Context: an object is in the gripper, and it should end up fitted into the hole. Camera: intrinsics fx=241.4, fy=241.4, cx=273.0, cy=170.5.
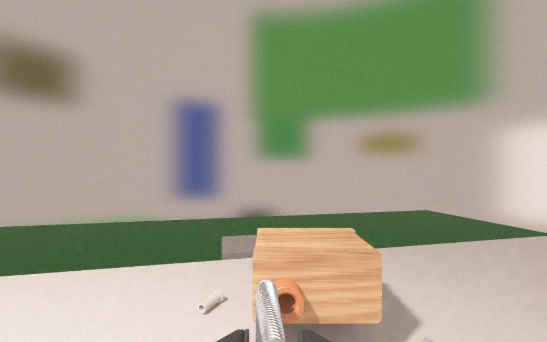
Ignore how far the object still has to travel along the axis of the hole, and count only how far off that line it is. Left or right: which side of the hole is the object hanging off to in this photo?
left
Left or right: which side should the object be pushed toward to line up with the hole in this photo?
right
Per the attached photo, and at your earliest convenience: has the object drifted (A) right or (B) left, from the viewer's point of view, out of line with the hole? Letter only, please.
B
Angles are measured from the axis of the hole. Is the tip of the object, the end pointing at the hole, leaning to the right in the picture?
No
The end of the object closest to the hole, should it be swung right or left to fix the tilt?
It should be swung right.
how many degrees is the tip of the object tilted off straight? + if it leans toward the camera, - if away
-2°
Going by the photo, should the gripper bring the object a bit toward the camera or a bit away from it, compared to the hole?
A bit away from the camera, 13.3 mm.
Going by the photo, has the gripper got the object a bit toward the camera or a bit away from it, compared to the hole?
A bit toward the camera, 13.3 mm.
